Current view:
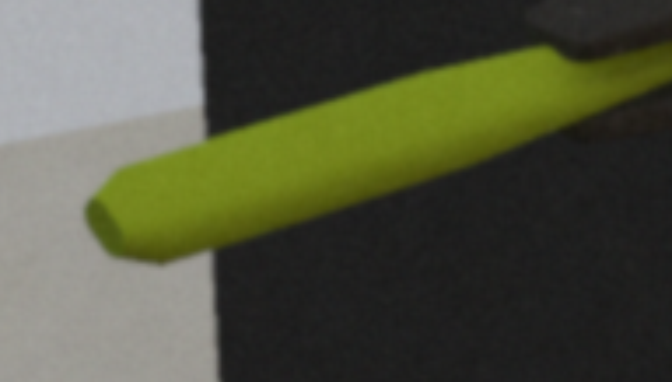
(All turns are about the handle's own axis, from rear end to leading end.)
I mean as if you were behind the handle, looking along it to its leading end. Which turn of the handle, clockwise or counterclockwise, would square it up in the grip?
Clockwise
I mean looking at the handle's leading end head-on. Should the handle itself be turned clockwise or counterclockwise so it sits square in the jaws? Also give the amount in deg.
Counterclockwise, 30°
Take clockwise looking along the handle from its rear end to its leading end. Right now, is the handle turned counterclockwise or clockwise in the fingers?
Counterclockwise
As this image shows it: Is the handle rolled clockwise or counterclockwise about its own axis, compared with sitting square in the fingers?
Clockwise
